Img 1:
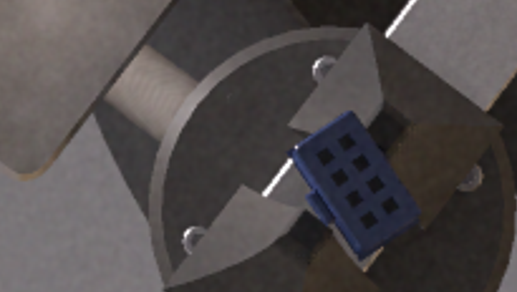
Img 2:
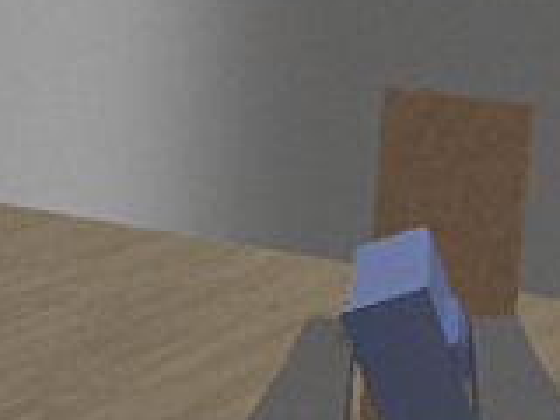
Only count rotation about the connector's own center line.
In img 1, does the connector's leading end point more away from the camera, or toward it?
Toward
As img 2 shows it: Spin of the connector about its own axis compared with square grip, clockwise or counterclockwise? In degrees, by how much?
Counterclockwise, 19°
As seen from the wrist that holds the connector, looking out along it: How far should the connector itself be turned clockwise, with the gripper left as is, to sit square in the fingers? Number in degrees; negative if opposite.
19
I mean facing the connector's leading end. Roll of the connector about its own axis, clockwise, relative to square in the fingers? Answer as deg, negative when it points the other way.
19
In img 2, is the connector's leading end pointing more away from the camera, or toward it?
Away
